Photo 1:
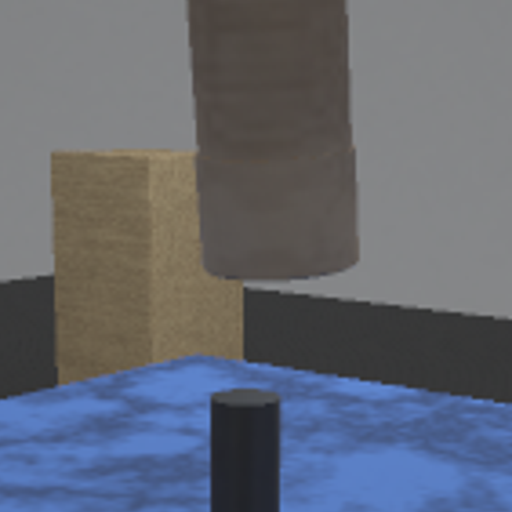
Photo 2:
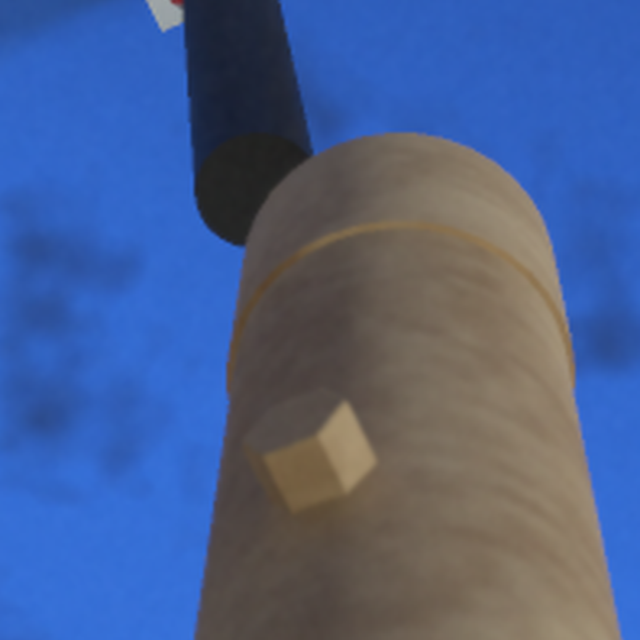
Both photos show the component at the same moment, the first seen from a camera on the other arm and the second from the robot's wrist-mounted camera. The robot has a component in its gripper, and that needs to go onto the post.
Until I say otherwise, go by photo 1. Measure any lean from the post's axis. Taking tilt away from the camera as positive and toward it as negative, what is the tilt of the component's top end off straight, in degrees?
-5°

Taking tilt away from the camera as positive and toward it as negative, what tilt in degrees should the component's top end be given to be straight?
+5°

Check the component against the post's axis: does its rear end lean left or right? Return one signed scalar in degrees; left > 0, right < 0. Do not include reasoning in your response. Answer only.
4

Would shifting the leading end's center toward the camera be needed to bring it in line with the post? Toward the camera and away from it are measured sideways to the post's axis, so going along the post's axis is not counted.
Yes
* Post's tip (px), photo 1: (245, 396)
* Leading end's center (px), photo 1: (281, 264)
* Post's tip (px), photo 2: (257, 191)
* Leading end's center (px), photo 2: (398, 277)
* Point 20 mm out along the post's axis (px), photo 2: (275, 319)
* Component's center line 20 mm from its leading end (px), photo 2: (402, 435)
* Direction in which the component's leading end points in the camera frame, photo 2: [0.00, -0.35, 0.94]
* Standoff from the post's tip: 15.3 mm
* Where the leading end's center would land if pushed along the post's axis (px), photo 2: (372, 184)
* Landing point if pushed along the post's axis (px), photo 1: (279, 384)

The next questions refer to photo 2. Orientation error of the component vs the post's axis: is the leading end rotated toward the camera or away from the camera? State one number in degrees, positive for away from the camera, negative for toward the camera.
1

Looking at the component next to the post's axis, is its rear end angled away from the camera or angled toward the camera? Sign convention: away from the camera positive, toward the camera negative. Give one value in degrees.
-1

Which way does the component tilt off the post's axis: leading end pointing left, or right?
Right

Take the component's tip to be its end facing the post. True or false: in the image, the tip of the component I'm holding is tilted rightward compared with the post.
True
